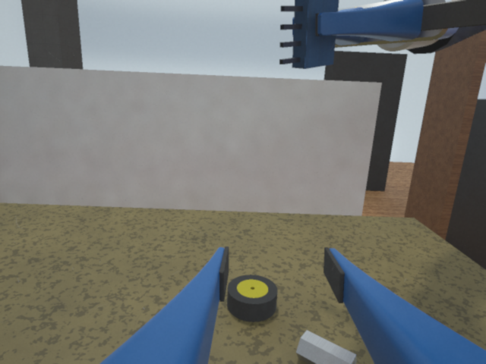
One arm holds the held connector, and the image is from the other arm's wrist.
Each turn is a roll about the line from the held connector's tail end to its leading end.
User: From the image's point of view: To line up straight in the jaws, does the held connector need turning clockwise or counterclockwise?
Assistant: counterclockwise

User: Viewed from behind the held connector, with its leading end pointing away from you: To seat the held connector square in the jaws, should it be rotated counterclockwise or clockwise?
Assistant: clockwise
